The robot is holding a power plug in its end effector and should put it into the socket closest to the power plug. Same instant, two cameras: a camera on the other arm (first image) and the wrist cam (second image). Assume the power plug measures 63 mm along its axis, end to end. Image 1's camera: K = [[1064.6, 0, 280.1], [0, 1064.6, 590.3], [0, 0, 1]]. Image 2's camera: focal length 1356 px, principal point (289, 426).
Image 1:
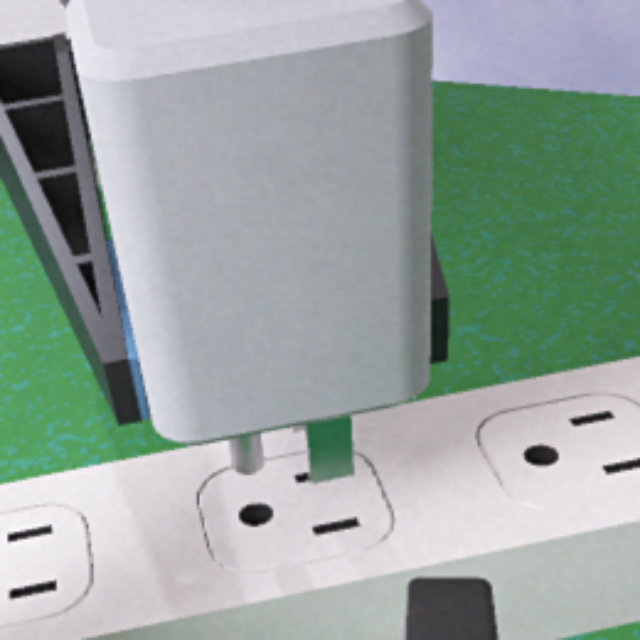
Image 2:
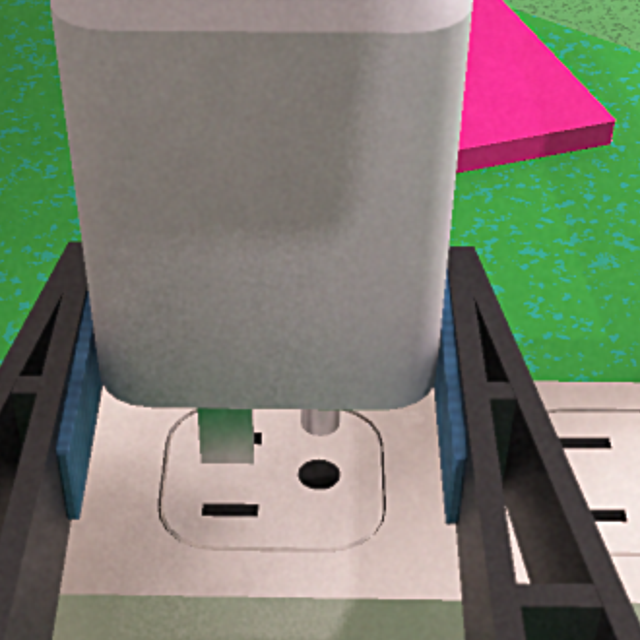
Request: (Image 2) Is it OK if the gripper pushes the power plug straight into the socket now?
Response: Yes. It's lined up and straight, so push it straight in.
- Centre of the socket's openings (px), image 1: (293, 506)
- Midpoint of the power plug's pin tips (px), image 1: (287, 459)
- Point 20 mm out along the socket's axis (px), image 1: (281, 398)
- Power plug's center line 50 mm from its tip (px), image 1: (250, 111)
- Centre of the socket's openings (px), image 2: (272, 473)
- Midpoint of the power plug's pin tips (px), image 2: (272, 424)
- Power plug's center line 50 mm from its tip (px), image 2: (266, 54)
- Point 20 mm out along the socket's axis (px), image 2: (271, 354)
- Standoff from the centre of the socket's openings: 9.0 mm
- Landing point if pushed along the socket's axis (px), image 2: (272, 475)
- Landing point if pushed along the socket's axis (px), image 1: (293, 505)
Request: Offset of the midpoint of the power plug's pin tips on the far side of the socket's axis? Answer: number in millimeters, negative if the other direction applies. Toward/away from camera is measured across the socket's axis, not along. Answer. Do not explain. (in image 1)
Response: 0.3
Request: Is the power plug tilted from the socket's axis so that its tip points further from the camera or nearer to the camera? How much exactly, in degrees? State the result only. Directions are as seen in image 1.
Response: 0°
